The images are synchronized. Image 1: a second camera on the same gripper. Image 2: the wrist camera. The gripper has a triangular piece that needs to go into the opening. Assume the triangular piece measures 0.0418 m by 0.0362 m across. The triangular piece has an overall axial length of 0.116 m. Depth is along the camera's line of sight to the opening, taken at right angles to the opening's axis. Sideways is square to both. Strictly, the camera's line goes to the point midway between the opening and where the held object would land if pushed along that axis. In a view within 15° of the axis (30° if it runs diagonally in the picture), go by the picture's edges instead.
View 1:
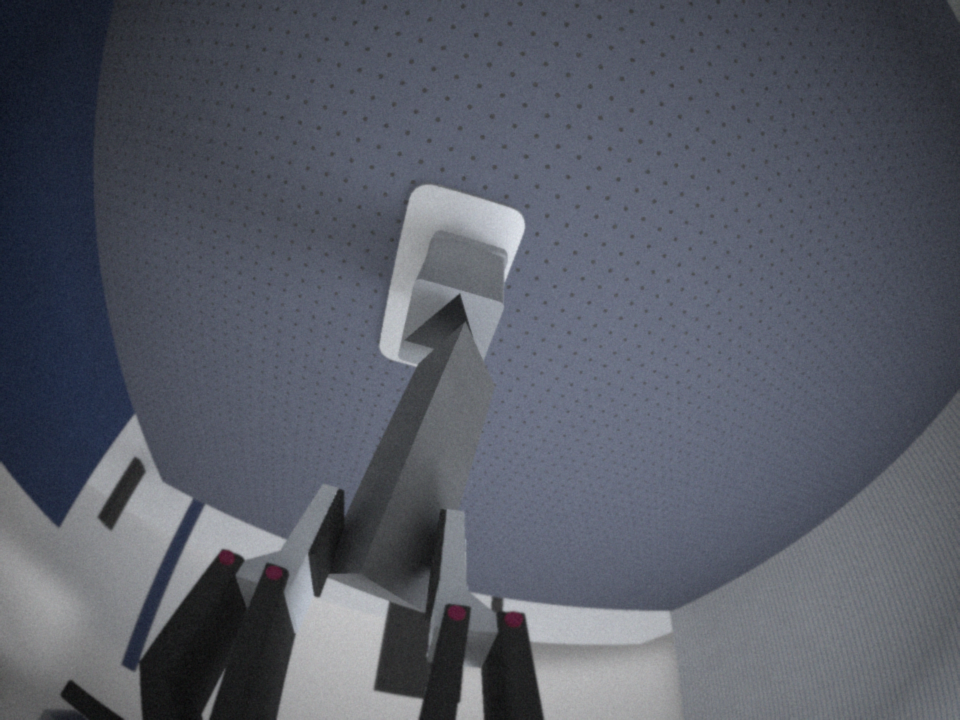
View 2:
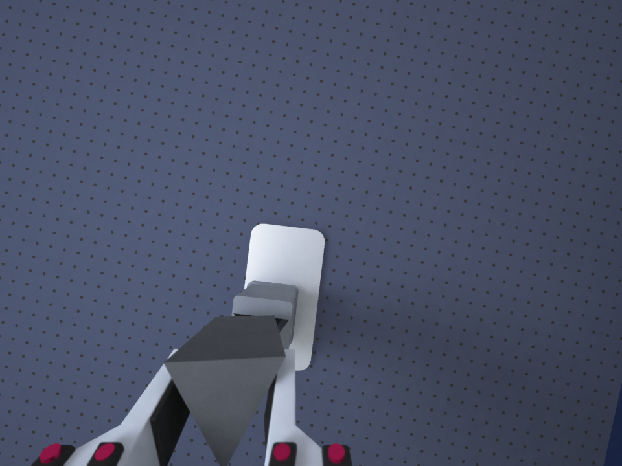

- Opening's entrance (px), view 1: (447, 332)
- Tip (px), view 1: (458, 358)
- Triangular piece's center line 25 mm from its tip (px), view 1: (444, 395)
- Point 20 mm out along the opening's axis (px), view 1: (442, 356)
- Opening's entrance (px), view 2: (259, 332)
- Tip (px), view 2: (244, 333)
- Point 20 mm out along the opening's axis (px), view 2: (254, 341)
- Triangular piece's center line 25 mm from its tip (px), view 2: (242, 340)
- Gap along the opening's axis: 14.4 mm
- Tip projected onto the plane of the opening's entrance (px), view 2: (248, 327)
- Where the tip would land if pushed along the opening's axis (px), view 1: (461, 341)
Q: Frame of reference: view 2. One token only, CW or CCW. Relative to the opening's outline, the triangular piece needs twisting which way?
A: CW
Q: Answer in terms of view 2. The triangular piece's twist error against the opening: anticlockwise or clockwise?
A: The twist error is anticlockwise.
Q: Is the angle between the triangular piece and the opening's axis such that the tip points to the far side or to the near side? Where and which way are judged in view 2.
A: Far side
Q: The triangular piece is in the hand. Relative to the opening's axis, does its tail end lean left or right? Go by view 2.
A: Right
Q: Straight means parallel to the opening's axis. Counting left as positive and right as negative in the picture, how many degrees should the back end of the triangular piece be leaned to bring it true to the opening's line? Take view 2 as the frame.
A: 4°
